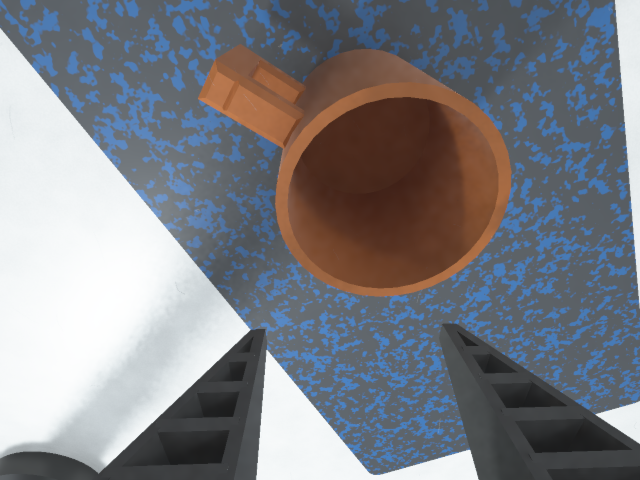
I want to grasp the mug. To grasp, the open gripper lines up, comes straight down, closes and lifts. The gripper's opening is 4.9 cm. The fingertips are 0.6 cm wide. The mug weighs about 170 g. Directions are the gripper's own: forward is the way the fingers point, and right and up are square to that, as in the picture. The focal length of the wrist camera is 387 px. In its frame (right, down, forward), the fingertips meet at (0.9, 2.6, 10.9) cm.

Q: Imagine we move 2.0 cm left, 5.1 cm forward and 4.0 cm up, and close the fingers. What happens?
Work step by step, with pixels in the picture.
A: Open fingertips: (211, 140) and (356, 136)
Their height above the table: 5.0 cm
Way in: clear.
The fingers overlap it by 2.9 cm from their tips.
Width at the pads: 0.9 cm
Once gripped, the pads press on it about 5° from head-on.
Weight: about 170 g
Center of mass: (358, 146), 2.6 cm horizontally from the middle of where it's gripped
The pads can hold that.
Answer: It's held firmly, and lifts cleanly.

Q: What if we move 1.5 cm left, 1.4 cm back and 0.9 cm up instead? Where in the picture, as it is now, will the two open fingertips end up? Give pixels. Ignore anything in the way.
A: (192, 352) and (398, 346)

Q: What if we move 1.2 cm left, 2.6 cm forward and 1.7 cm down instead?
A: (243, 318) and (379, 314)

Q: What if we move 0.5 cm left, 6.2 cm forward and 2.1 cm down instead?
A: (272, 268) and (382, 265)

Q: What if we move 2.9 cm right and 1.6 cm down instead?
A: (368, 371) and (528, 366)

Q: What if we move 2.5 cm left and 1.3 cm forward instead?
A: (190, 306) and (349, 302)

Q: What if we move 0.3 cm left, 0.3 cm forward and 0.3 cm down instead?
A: (258, 334) and (426, 329)

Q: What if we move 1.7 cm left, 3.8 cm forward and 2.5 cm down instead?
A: (237, 312) and (361, 308)

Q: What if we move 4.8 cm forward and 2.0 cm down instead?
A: (282, 284) and (400, 281)
